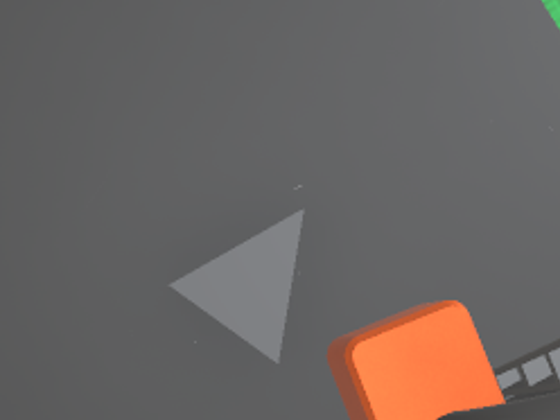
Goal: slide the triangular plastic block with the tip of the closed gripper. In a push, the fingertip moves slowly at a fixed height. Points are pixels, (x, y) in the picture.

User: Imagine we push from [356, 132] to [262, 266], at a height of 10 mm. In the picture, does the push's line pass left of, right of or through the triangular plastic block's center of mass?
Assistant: Through it

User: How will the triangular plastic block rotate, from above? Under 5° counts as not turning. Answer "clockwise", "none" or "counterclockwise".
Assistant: none
